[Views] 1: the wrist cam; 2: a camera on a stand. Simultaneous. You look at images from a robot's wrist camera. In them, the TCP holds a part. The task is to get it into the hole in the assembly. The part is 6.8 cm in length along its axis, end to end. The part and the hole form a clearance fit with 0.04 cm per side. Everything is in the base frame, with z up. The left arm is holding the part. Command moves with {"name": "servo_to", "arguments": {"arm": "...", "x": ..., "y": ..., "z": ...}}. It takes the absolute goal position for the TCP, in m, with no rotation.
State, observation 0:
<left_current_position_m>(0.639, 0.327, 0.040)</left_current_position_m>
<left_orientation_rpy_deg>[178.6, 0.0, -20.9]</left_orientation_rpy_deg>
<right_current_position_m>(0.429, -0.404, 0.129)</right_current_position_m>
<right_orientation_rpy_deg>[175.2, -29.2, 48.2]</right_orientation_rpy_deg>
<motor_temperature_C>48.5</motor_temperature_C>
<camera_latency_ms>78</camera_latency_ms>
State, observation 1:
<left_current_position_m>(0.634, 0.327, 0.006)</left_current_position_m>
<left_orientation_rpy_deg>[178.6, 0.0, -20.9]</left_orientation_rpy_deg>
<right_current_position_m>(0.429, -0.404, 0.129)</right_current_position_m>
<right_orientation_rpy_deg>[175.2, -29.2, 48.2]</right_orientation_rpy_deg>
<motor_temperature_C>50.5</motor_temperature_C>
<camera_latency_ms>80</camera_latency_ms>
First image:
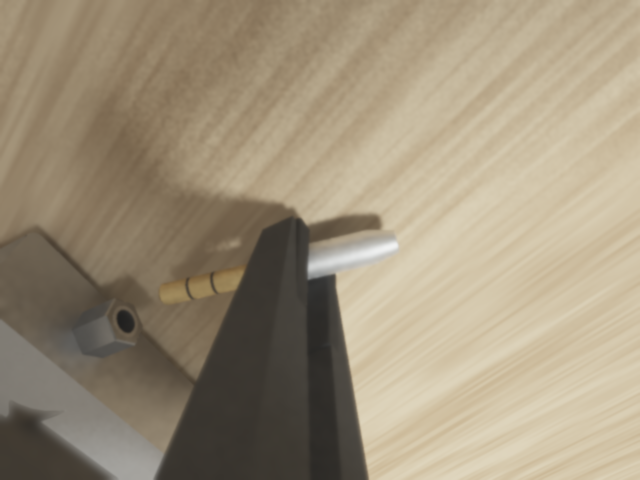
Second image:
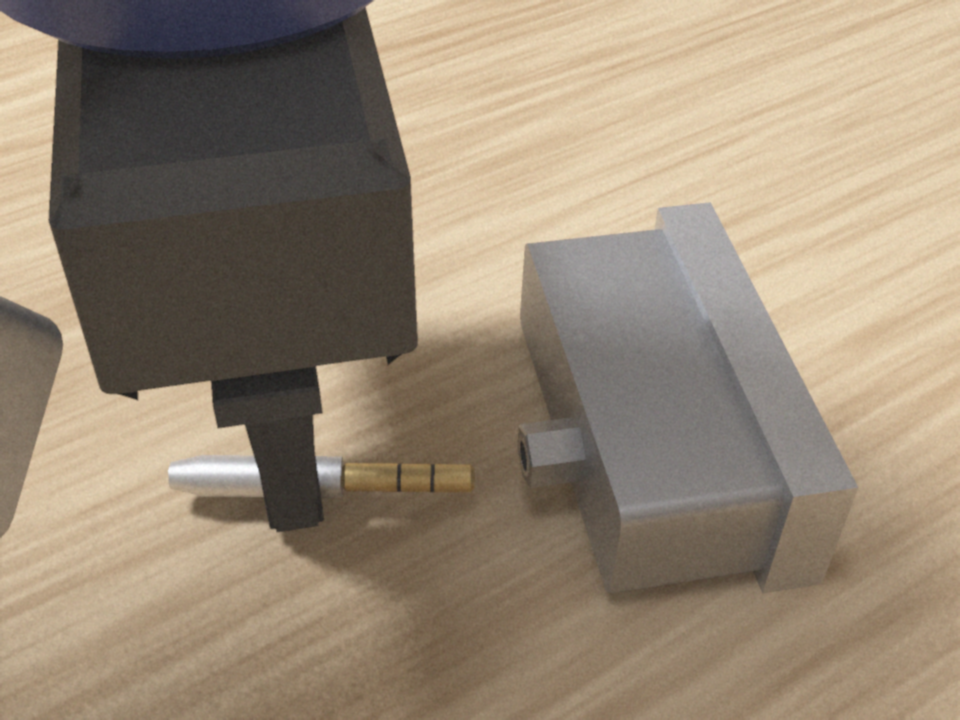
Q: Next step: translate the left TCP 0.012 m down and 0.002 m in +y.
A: {"name": "servo_to", "arguments": {"arm": "left", "x": 0.634, "y": 0.329, "z": -0.006}}
